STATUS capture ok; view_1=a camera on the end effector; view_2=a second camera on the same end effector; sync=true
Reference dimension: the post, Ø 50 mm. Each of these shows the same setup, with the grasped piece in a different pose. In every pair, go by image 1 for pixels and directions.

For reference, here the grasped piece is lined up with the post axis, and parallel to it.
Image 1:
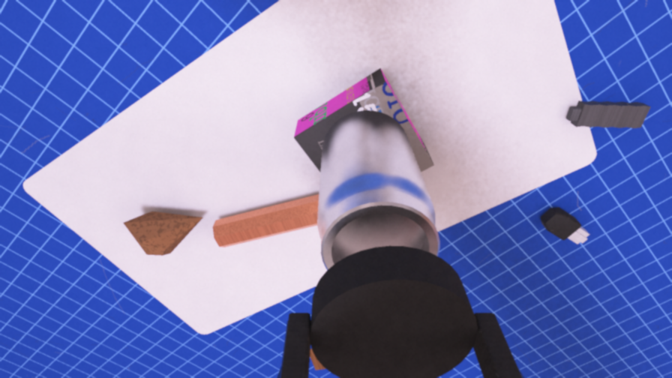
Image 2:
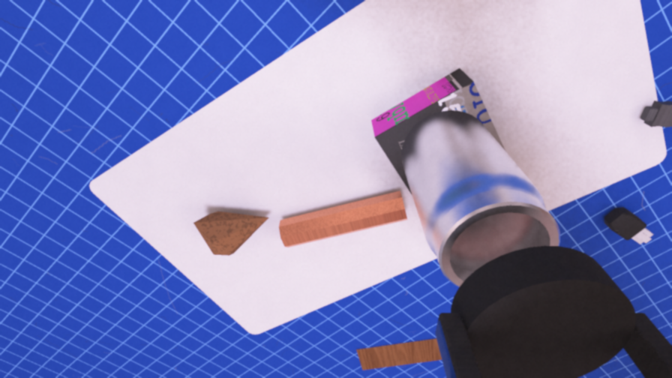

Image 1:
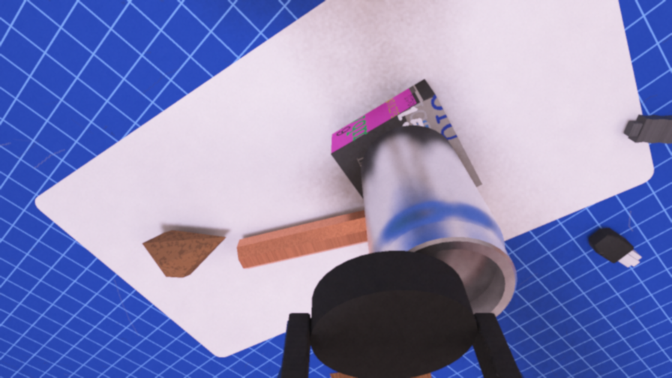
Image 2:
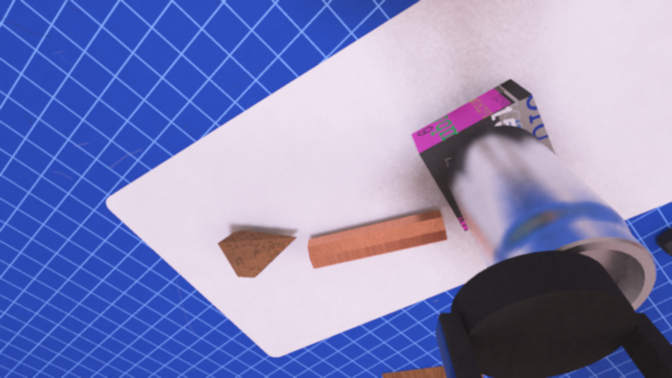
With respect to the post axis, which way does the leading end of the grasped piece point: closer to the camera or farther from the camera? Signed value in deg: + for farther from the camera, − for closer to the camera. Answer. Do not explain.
-8

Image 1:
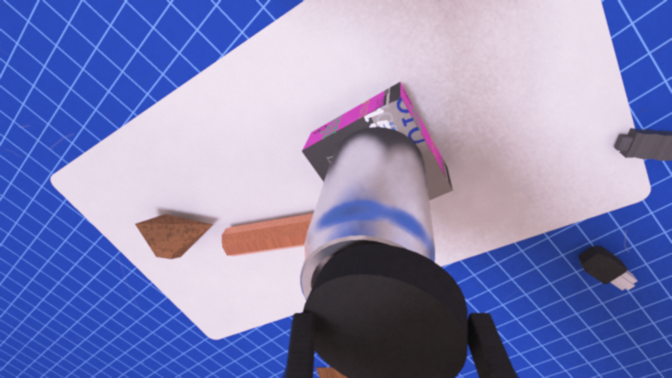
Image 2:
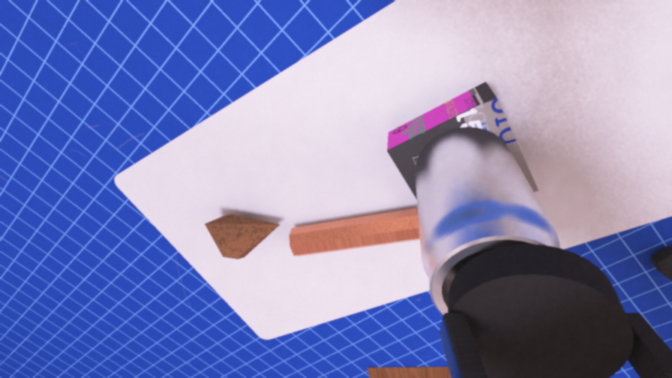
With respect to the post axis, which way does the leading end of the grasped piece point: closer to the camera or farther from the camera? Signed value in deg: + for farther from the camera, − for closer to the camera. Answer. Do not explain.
1
